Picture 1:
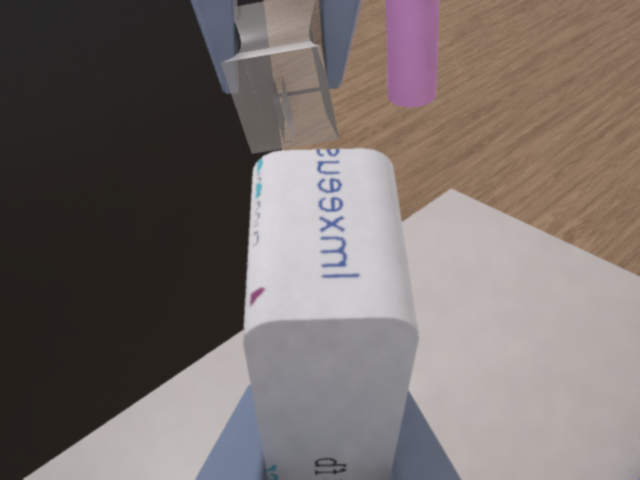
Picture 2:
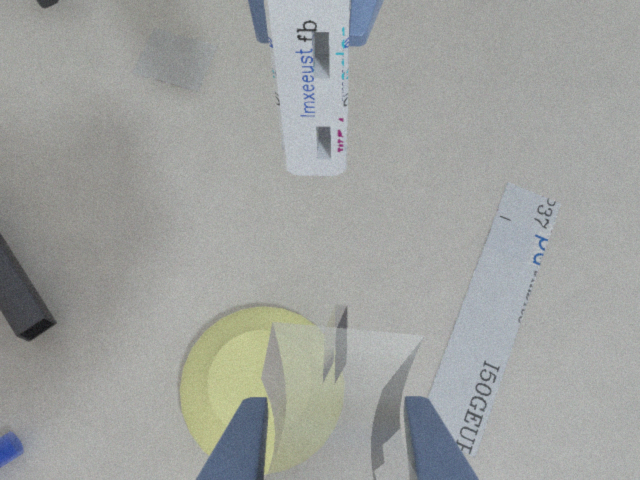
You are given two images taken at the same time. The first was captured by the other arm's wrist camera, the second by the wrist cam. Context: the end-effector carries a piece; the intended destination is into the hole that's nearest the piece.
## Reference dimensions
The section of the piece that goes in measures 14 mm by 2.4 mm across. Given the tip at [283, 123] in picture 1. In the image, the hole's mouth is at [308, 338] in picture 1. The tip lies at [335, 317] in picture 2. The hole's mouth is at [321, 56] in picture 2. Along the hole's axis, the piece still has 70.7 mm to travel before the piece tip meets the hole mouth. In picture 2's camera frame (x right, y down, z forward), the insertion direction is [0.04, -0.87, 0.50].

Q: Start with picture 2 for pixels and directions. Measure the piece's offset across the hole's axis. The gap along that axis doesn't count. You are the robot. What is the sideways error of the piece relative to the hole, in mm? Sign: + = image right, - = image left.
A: +5.8 mm
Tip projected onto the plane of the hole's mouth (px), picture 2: [343, 65]
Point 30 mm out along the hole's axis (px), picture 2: [316, 149]
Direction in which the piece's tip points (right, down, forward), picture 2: [0.04, -0.87, 0.50]

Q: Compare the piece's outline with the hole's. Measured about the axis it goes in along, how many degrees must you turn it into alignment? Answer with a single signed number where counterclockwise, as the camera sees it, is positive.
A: +10 degrees

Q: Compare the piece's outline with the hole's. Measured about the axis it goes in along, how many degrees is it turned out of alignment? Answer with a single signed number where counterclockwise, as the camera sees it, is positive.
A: -10 degrees

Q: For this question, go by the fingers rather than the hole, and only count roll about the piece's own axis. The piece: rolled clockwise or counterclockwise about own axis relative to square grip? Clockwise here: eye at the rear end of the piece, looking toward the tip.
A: Clockwise
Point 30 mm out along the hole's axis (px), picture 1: [305, 225]
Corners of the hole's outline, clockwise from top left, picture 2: [311, 31], [329, 31], [329, 78], [313, 78]

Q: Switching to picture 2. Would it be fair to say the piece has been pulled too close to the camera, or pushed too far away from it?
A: pushed

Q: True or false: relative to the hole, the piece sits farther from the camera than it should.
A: True
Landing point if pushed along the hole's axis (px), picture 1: [280, 347]
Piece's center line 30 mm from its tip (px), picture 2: [331, 470]

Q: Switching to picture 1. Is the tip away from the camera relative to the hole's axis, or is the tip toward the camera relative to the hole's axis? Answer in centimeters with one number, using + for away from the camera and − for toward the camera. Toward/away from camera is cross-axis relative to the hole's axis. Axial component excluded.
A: 0.33

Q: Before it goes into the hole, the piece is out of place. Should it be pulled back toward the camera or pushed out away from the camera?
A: Pulled back
